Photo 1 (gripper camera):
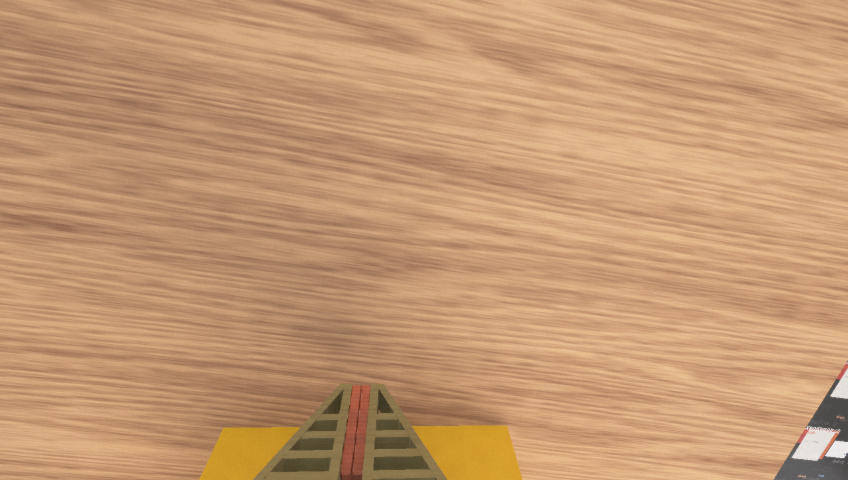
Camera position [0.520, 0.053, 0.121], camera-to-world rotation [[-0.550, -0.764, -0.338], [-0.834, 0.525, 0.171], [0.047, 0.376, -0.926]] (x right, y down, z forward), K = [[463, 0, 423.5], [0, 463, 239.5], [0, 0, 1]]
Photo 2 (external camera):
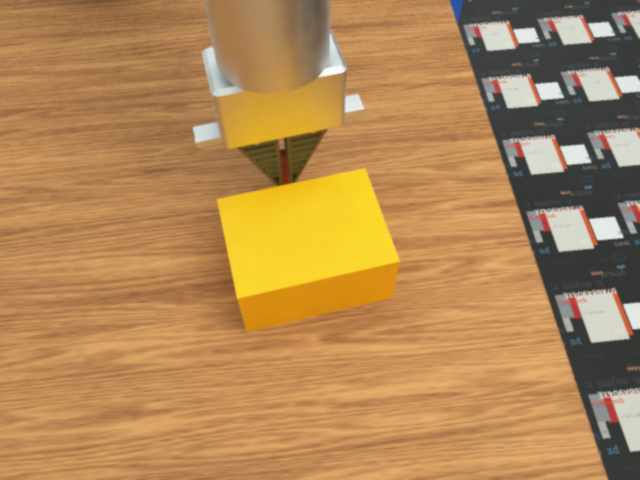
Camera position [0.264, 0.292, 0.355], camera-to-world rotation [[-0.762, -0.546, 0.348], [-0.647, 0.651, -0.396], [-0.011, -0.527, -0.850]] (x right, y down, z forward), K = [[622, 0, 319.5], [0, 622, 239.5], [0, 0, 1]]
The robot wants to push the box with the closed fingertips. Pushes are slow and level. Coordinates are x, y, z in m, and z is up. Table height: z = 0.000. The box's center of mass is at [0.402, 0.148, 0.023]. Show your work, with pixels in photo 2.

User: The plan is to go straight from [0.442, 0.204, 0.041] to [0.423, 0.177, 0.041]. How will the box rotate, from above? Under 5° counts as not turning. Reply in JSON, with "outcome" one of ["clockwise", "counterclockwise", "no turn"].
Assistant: Center of mass: [306, 249]
Path: [190, 258] to [245, 245]
Looking along the push, its line passes 0.001 m left of the center of mass.
That leaves almost no lever to turn it.
Answer: {"outcome": "no turn"}
